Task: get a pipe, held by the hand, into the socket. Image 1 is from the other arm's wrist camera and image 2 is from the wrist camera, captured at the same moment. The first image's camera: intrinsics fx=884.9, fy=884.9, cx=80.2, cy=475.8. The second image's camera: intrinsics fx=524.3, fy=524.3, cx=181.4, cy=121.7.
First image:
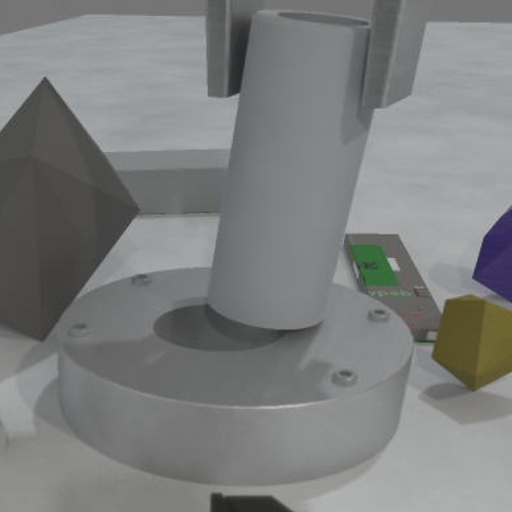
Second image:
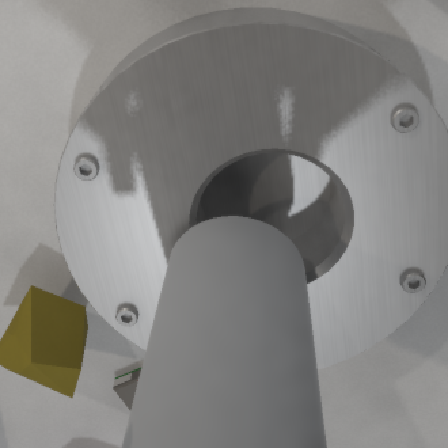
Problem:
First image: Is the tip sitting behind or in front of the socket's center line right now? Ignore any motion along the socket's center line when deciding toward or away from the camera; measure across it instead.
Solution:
Behind
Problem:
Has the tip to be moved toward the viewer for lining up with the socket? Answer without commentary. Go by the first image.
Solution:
Yes
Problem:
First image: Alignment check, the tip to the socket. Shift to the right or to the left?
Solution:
Left
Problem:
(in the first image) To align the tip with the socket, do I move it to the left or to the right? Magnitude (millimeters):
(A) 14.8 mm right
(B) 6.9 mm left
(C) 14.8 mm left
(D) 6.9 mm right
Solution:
C
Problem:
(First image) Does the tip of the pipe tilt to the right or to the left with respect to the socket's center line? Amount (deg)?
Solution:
Left, 5.5°
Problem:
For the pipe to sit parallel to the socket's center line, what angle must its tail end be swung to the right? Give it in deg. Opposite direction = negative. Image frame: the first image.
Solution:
-5.5
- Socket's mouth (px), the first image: [217, 322]
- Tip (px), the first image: [265, 305]
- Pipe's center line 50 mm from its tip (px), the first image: [297, 145]
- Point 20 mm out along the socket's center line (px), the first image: [221, 261]
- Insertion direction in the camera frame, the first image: [0.02, 0.84, 0.54]
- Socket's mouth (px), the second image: [270, 224]
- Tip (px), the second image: [235, 274]
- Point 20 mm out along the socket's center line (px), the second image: [279, 268]
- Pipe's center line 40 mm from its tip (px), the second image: [227, 398]
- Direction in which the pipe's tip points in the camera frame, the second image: [0.14, -0.38, 0.91]
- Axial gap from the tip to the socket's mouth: 3.2 mm
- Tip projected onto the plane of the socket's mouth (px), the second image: [235, 267]
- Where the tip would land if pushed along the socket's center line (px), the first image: [264, 314]
